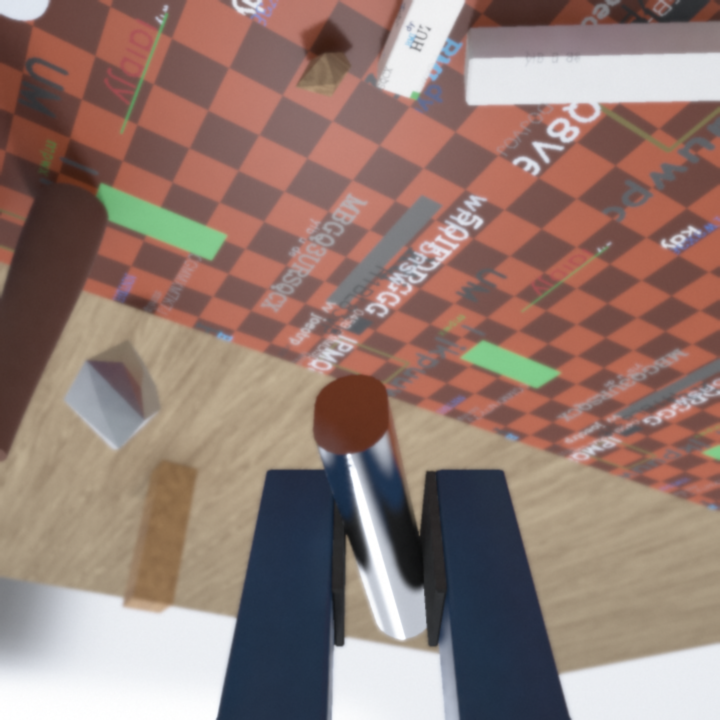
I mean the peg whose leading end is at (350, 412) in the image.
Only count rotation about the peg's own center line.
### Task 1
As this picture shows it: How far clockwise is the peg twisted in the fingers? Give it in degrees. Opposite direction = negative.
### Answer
0
